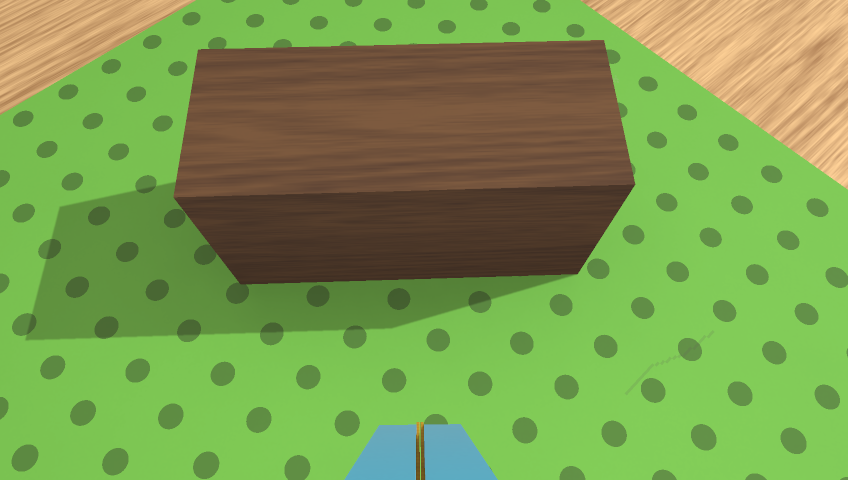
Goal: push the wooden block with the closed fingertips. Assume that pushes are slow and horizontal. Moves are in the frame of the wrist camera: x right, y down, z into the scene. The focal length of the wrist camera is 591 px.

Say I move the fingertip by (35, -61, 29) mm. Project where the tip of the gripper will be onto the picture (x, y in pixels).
(565, 147)

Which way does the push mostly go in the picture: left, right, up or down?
up

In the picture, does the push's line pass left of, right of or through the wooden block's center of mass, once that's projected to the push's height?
Right of it

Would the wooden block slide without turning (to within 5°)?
No.
